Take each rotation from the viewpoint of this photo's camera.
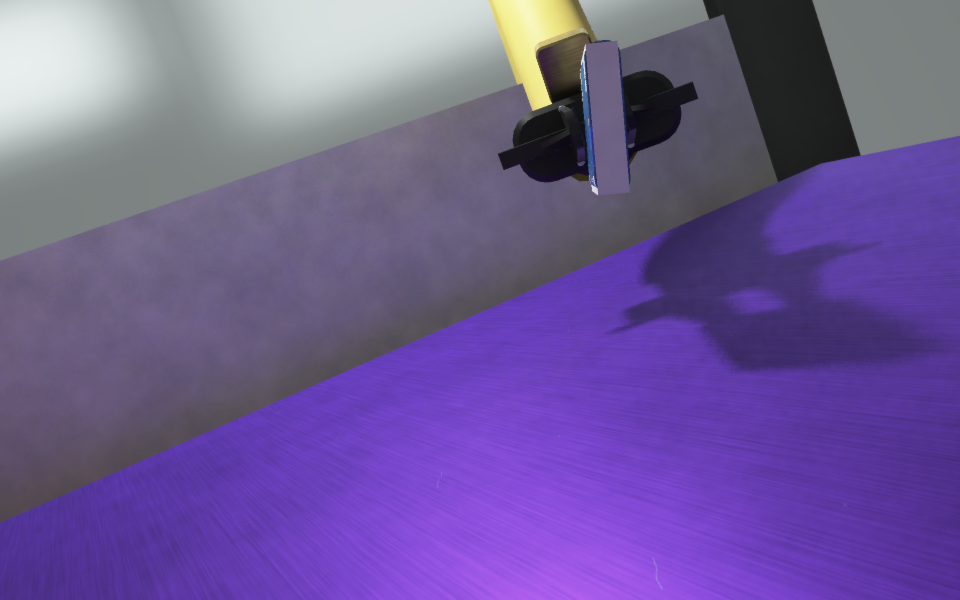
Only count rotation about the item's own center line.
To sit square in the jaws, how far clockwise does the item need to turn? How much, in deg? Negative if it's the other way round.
-14
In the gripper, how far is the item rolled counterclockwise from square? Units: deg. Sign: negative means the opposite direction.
-14
